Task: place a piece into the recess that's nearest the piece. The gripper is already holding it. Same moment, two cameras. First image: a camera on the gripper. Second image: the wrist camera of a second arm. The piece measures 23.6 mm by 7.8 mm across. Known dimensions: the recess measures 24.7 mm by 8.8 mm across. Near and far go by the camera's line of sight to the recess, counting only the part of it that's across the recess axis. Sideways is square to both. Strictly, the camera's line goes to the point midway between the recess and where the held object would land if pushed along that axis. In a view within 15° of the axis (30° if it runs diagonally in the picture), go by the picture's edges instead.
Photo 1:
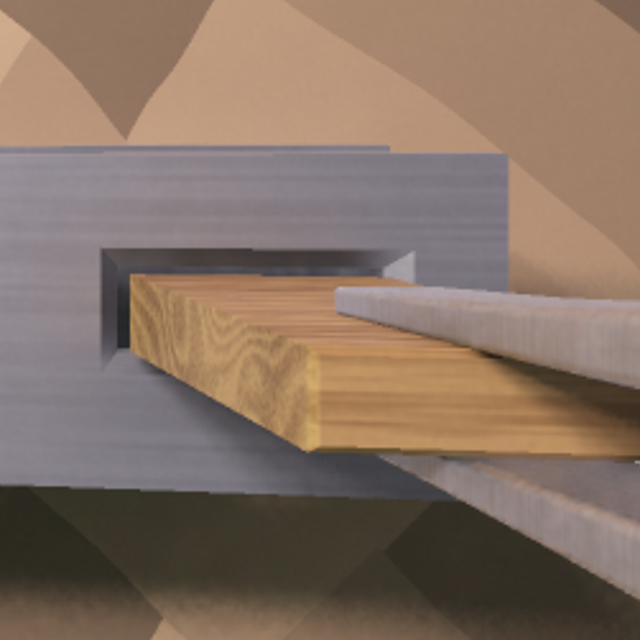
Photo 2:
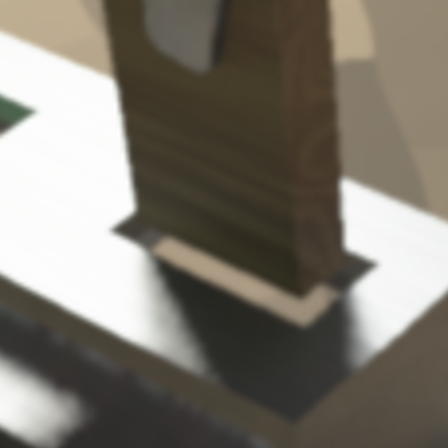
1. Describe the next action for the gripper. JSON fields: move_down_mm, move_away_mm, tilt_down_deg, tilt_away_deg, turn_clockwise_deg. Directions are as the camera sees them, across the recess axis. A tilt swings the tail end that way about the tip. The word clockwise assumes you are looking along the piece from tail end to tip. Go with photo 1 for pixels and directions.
{"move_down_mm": 0.0, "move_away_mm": 0.0, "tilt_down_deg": 0, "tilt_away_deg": 0, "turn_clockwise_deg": 0}
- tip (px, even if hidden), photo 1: [255, 314]
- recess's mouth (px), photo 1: [255, 313]
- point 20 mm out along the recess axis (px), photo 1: [335, 343]
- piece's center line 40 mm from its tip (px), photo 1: [446, 387]
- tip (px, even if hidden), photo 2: [239, 245]
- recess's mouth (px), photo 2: [240, 247]
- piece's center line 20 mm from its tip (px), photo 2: [222, 92]
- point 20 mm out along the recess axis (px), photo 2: [223, 93]
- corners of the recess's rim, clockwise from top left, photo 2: [129, 228], [183, 188], [355, 266], [302, 311]
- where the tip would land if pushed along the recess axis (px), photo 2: [240, 247]
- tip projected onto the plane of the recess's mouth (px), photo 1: [254, 313]

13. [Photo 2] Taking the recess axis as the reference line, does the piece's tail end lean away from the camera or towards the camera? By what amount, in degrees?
0 degrees
